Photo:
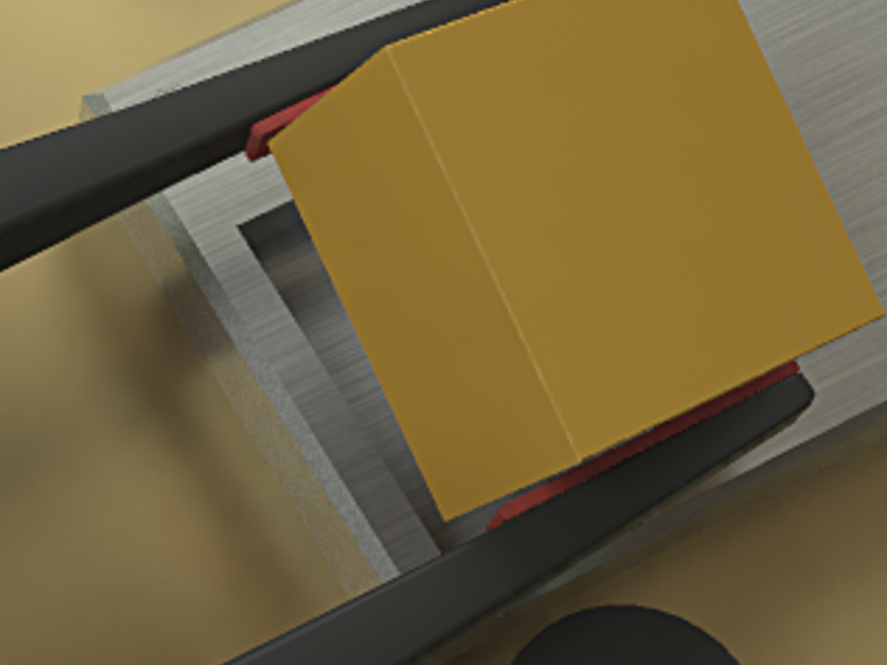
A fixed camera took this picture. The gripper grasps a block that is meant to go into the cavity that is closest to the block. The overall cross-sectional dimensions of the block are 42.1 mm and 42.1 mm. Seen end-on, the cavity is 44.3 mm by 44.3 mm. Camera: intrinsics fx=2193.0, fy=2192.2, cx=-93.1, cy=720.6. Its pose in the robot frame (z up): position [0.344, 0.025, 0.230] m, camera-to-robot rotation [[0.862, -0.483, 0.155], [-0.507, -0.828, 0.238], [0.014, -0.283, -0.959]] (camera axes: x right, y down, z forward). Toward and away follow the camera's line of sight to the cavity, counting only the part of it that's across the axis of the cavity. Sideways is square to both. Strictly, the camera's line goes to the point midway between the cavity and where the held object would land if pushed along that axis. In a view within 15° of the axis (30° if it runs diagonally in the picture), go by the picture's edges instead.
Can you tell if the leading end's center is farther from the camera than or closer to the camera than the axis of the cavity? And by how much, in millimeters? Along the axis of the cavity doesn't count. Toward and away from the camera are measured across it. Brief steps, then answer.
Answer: Leading end at (507, 267), cavity at (510, 304)
Gap along the axis ≈ 12.1 mm
Pushed straight in, it lands at (477, 321)
Its miss has a component of 30.5 px closer to the camera
Scale that way ≈ 8.14 px/mm
Offset = 30.5 / 8.14 = 3.7 mm
Answer: 3.7 mm closer
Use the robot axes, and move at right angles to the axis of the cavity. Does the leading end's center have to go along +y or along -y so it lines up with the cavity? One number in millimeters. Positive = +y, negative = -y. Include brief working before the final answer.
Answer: Move right ≈ 2.2 mm, along [0.47, -0.88, 0.00]
Move farther from the camera ≈ 3.7 mm, along [0.88, 0.47, 0.00]
y: 2.2 × -0.88 + 3.7 × 0.47 = -0.2 mm
Answer: -0.2
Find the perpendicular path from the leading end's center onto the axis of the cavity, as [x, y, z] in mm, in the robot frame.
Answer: [4.3, -0.2, 0.0]
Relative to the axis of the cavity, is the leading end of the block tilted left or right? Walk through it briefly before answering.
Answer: Leading end at (507, 267)
20 mm back along its center line: (632, 193)
If it were straight, that would be at (565, 167)
The difference has a component of 71.5 px right
At about 10.57 px/mm, that's 71.5 / 10.57 = 6.8 mm
Its top leans asin(6.8 / 20) = 20° that way, so its leading end points left
Answer: left
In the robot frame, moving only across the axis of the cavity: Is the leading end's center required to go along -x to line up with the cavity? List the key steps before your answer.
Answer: Move right ≈ 2.2 mm, along [0.47, -0.88, 0.00]
Move farther from the camera ≈ 3.7 mm, along [0.88, 0.47, 0.00]
x: 2.2 × 0.47 + 3.7 × 0.88 = 4.3 mm
Answer: no
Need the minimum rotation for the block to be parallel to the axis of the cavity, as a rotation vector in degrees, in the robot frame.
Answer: [-15, -14, 0]
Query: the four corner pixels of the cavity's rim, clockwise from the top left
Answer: (235, 226), (572, 67), (790, 384), (444, 558)
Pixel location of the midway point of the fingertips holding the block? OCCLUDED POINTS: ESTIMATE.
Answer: (656, 187)
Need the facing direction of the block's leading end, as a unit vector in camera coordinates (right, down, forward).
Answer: [-0.35, 0.16, 0.92]
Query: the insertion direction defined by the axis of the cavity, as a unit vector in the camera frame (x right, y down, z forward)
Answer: [-0.01, 0.28, 0.96]
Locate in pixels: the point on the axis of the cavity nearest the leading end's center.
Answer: (542, 250)
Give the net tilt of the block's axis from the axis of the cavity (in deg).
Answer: 20
